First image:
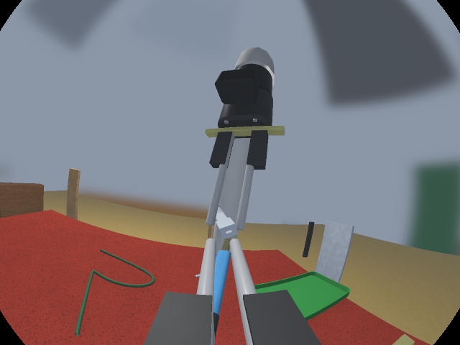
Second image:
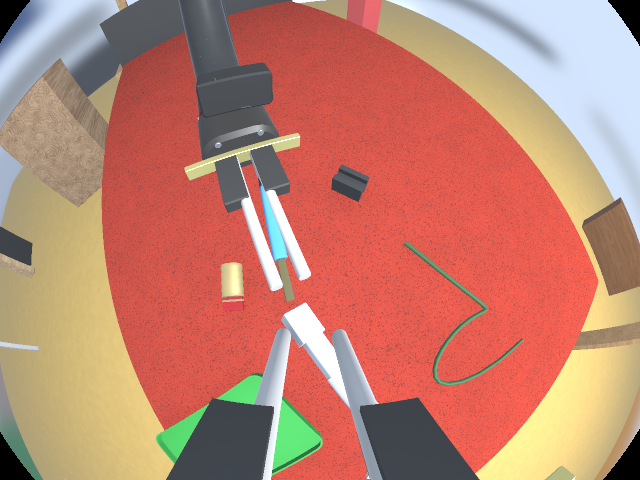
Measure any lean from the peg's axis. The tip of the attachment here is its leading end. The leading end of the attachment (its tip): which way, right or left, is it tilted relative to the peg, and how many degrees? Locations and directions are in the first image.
Right, 20°

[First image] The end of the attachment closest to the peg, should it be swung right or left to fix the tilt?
It should be swung left.

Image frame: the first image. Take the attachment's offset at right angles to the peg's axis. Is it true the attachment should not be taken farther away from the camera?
No

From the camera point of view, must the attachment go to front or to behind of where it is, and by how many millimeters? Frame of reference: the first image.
To behind, 3.9 mm

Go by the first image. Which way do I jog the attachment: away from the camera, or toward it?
away
